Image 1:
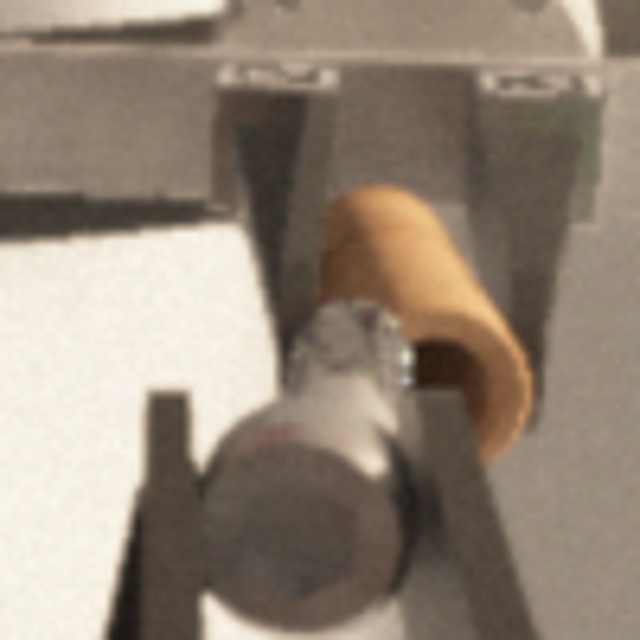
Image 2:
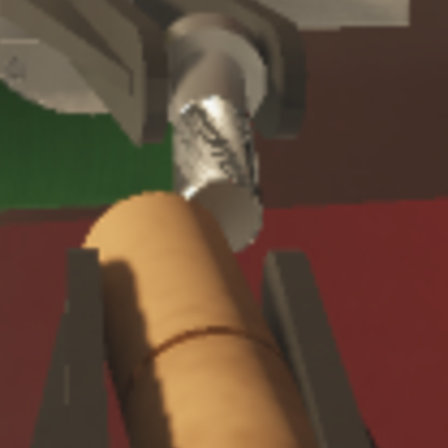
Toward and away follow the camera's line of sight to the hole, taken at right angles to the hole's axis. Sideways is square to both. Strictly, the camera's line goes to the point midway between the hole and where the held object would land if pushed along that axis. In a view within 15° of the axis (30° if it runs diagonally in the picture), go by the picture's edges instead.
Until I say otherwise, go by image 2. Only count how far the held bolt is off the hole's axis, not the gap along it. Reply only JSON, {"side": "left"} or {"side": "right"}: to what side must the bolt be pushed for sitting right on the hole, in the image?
{"side": "left"}
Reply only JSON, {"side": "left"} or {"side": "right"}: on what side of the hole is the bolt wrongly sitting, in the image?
{"side": "right"}
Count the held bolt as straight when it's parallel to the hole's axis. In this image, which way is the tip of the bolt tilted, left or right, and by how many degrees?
Left, 9 degrees
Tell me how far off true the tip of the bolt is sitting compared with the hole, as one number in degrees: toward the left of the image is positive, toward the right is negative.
9°
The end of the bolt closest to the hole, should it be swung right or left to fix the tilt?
It should be swung right.
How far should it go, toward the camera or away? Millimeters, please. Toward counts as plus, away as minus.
-1 mm
